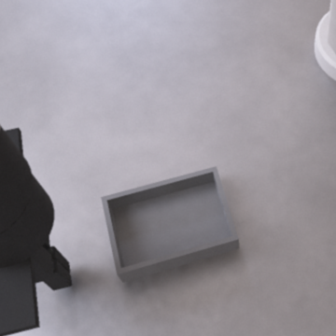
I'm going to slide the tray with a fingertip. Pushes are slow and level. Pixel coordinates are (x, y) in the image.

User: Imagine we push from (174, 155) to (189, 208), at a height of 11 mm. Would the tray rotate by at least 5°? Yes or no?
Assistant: Yes
